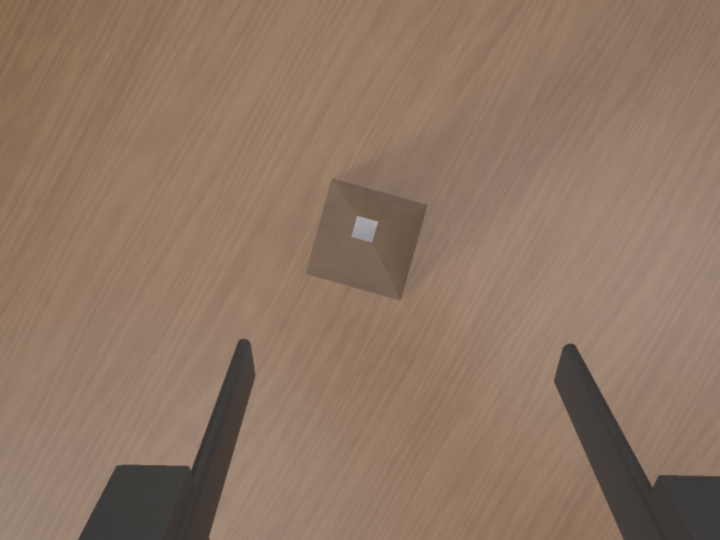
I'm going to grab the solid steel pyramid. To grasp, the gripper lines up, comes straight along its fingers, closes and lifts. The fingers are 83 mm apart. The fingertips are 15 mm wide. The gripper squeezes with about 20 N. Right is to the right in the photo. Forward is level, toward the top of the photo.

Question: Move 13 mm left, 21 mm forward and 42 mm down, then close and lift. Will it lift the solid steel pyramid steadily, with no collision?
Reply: No.

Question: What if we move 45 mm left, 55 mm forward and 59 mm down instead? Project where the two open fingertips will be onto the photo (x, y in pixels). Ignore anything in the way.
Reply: (176, 188) and (386, 190)

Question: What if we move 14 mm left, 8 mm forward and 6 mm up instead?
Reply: (195, 331) and (512, 335)

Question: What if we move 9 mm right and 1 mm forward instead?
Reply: (285, 355) and (589, 360)

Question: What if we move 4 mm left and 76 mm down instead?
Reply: (287, 322) and (480, 324)

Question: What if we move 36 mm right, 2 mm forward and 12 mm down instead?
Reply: (384, 342) and (664, 346)

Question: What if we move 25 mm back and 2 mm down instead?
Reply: (256, 445) and (553, 451)
